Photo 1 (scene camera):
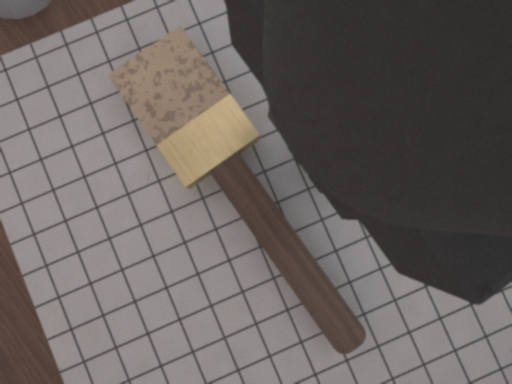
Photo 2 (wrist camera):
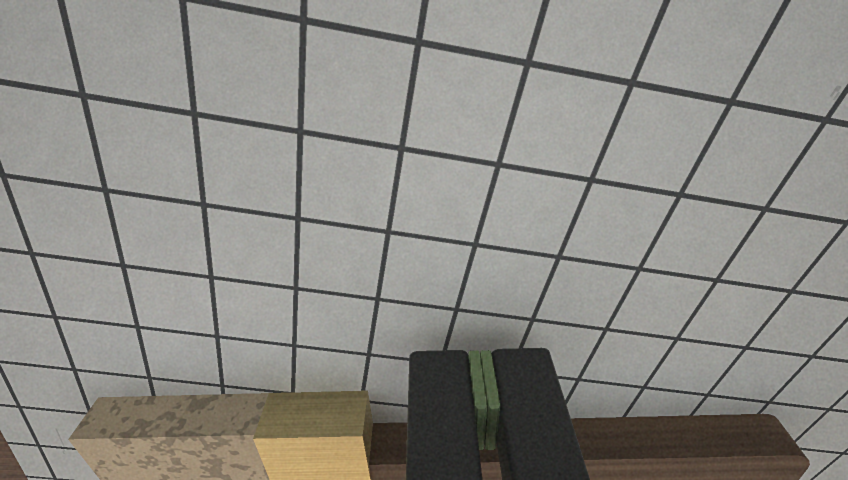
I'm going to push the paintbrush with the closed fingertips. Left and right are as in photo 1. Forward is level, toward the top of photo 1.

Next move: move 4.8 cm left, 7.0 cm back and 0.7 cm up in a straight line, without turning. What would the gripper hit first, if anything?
The paintbrush
